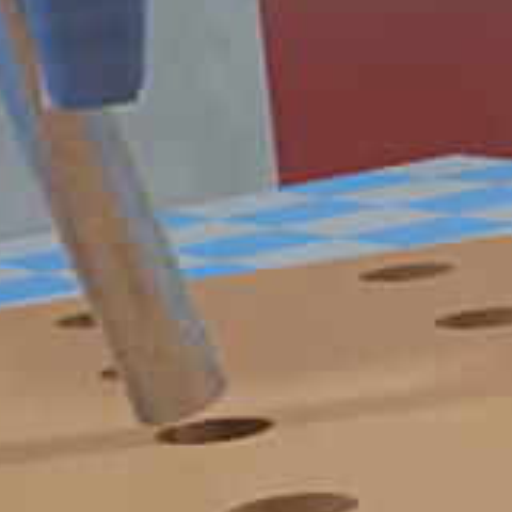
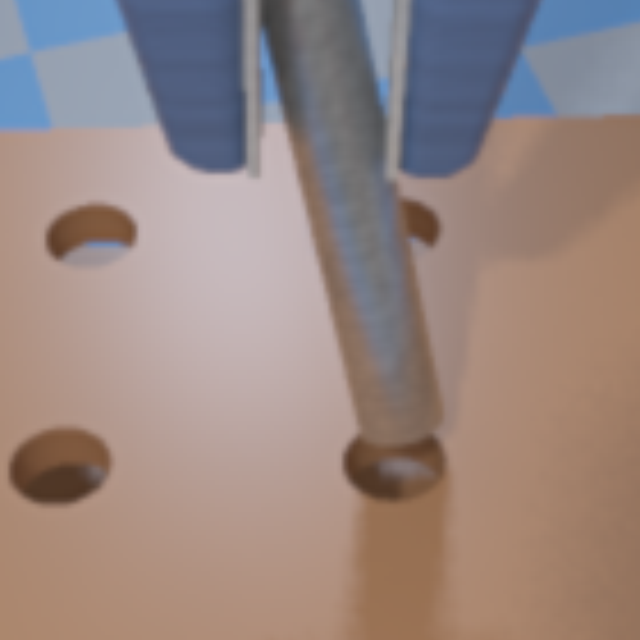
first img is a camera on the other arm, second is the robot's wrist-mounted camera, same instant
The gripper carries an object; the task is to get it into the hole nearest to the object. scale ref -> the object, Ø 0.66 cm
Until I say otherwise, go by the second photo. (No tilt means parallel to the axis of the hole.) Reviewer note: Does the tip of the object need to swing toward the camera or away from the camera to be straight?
The tip needs to swing 16.4° away from the camera.
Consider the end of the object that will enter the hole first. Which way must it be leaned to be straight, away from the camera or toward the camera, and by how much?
Away from the camera, 16.4°
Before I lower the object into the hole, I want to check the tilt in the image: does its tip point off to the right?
Yes
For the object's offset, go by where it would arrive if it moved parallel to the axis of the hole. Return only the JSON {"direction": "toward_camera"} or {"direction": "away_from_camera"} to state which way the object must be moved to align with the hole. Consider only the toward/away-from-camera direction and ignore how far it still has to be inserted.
{"direction": "toward_camera"}
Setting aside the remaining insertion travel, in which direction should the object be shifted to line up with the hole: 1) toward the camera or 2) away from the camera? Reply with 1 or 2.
1
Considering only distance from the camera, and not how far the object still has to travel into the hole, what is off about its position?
It is too far from the camera
